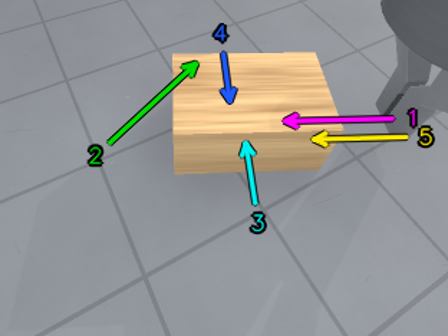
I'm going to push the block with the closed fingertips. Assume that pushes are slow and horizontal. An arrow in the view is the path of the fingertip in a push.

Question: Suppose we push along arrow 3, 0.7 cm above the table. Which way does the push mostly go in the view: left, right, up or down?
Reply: up

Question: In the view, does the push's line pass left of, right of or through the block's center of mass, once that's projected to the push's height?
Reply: Through it

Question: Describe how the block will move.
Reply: It slides along with almost no turn.
